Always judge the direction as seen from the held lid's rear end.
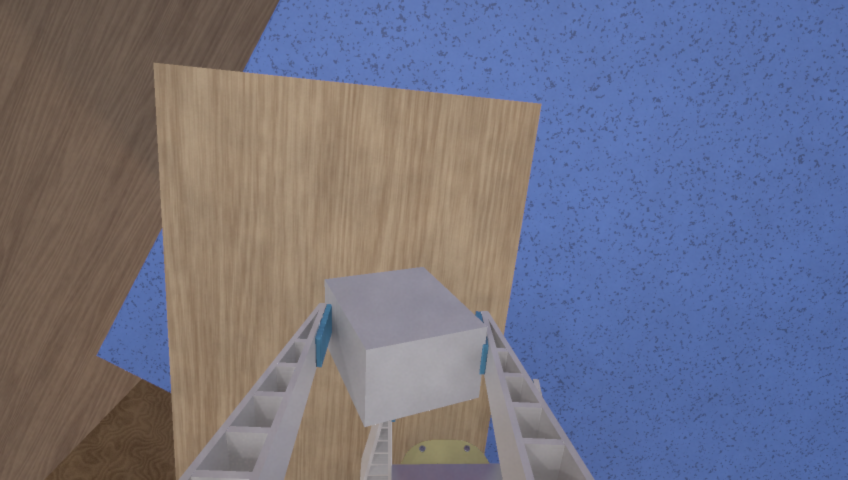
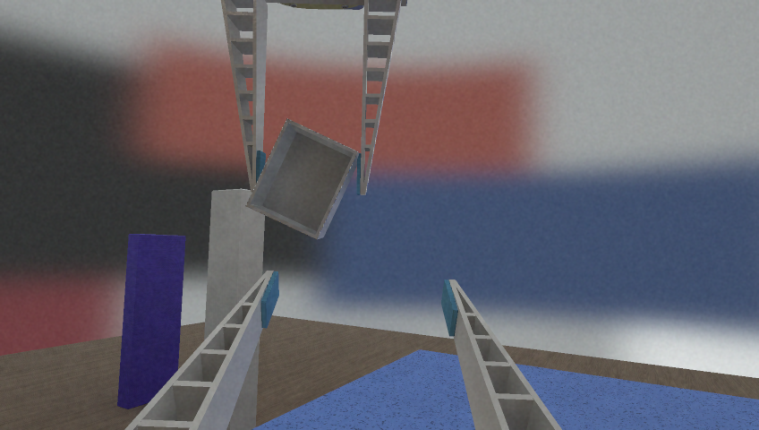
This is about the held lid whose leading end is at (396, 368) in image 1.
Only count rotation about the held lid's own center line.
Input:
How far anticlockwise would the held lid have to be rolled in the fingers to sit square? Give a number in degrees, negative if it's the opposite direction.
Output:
-24
